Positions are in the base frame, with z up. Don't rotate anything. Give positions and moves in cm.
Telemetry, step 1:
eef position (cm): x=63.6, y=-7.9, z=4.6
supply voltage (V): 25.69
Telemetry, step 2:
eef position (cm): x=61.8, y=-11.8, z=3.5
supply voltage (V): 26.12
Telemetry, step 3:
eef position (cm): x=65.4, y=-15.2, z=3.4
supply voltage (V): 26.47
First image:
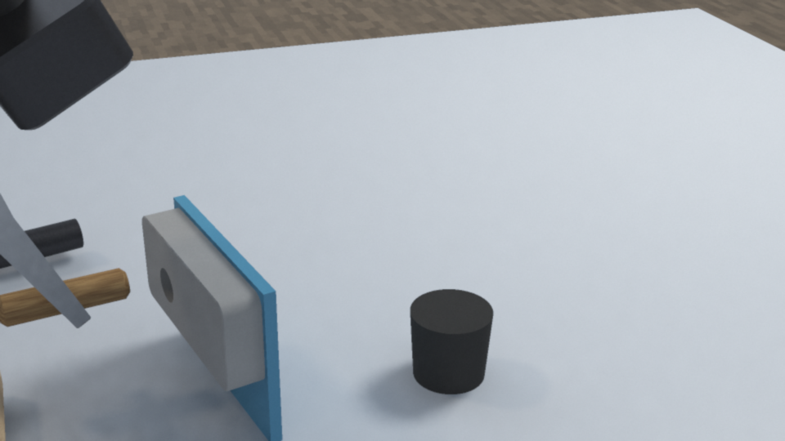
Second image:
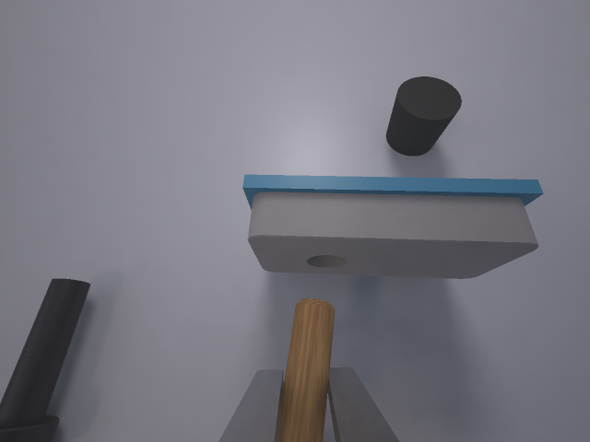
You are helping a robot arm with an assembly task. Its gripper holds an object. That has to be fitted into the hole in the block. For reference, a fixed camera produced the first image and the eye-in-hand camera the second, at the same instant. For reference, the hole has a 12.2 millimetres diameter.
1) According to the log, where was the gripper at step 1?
x=63.6, y=-7.9, z=4.6
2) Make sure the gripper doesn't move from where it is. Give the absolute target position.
x=65.4, y=-15.2, z=3.4
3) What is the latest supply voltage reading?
26.47 V
